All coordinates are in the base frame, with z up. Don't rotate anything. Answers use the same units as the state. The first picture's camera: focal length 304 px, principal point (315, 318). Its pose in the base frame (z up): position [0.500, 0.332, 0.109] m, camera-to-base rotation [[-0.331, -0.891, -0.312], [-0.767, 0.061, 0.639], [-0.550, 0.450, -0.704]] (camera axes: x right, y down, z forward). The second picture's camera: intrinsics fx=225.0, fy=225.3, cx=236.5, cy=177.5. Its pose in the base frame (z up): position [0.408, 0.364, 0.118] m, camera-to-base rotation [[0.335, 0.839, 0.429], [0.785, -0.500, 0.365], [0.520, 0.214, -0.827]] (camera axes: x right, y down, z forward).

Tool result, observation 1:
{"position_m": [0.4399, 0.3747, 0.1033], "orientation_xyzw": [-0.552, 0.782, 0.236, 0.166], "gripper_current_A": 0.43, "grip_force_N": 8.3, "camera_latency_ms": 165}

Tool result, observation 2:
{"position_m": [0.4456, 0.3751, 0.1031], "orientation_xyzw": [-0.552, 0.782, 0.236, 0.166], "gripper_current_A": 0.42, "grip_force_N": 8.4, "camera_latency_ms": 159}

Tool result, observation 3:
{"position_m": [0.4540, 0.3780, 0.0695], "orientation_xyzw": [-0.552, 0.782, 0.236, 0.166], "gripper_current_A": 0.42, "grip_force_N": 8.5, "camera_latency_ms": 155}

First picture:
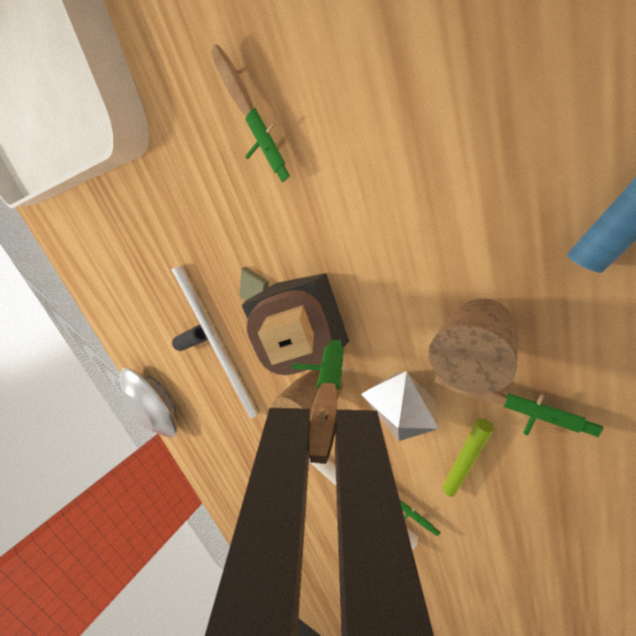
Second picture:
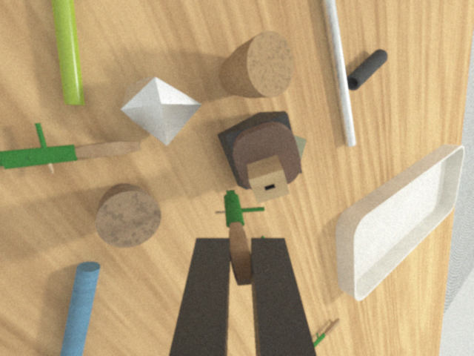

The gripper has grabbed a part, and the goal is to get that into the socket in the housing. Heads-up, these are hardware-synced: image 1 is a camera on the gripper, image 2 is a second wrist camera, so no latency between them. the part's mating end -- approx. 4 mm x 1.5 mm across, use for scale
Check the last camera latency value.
155 ms
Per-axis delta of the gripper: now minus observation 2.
[0.0084, 0.0029, -0.0336]
